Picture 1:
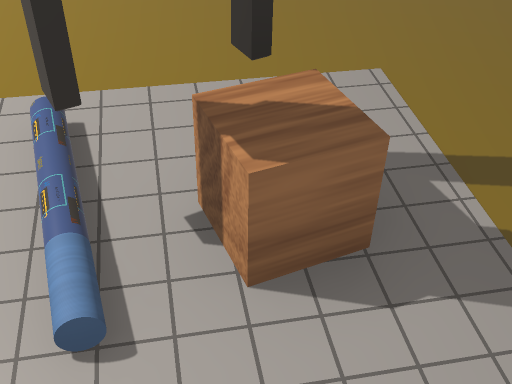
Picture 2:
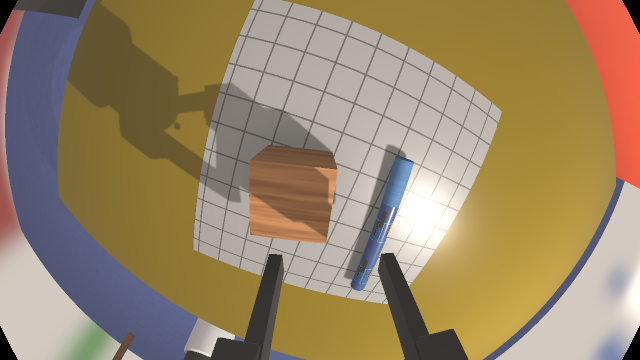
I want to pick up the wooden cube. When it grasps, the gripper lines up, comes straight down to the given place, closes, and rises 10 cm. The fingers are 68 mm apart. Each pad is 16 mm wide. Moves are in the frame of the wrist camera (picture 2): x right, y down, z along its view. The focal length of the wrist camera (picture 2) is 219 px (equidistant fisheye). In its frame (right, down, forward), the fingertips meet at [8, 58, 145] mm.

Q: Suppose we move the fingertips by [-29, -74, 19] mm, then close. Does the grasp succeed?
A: Yes

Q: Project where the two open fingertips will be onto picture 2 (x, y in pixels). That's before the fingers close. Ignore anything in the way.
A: [249, 159] and [337, 159]

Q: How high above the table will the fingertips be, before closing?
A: 12 mm

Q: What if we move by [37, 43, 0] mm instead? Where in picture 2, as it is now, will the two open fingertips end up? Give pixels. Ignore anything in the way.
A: [334, 313] and [417, 305]

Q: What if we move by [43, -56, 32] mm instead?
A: [341, 182] and [417, 182]

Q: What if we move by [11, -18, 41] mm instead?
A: [302, 225] and [379, 225]

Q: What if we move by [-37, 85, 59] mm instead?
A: [262, 310] and [325, 313]
